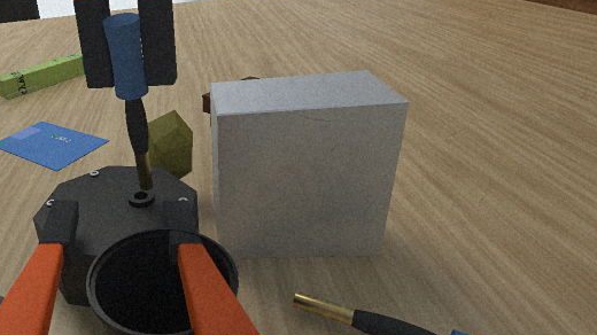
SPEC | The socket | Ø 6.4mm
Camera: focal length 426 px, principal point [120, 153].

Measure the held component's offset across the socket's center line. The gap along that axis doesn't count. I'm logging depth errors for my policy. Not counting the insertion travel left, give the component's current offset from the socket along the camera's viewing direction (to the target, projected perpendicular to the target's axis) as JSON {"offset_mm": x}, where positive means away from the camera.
{"offset_mm": -2}
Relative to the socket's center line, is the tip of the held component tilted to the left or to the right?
Right
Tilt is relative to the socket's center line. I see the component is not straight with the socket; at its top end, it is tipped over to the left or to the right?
It is tipped to the left.
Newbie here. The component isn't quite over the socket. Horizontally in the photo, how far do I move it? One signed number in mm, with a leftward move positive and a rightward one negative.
+3 mm
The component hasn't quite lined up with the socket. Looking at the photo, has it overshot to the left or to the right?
It has overshot to the right.
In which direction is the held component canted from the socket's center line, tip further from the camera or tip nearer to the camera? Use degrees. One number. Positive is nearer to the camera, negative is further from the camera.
-9
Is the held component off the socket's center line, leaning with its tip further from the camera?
Yes
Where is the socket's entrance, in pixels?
[140, 195]
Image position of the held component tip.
[146, 186]
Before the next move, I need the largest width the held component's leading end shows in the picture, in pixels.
14 px
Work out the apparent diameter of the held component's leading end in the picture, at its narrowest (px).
9 px
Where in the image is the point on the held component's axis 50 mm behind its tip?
[131, 89]
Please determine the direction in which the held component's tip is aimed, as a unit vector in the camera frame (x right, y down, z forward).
[0.15, 0.80, 0.59]
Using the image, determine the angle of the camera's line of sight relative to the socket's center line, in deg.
57°
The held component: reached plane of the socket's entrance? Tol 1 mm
No
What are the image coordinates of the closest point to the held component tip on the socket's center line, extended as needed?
[139, 185]
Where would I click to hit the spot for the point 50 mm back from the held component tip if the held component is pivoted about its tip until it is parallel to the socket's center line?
[134, 81]
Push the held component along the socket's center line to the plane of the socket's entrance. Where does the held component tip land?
[147, 196]
